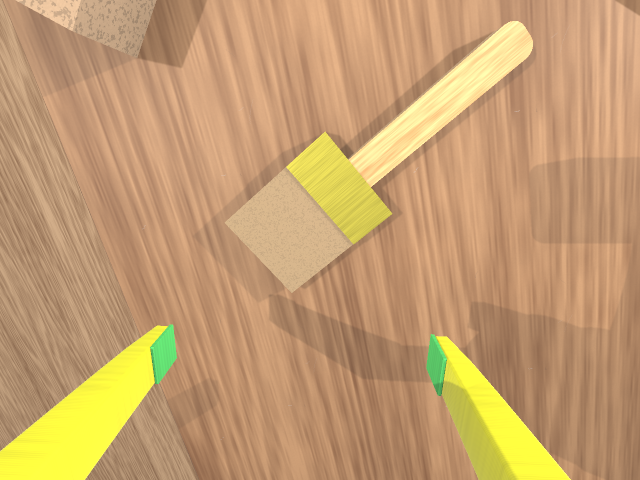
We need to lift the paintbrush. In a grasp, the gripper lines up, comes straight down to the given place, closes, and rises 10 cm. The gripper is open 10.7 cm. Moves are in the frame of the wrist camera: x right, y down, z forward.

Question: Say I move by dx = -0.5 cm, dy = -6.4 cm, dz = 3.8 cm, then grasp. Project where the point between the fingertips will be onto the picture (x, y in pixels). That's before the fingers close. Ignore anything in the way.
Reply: [296, 203]

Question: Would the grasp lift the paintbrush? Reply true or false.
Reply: true
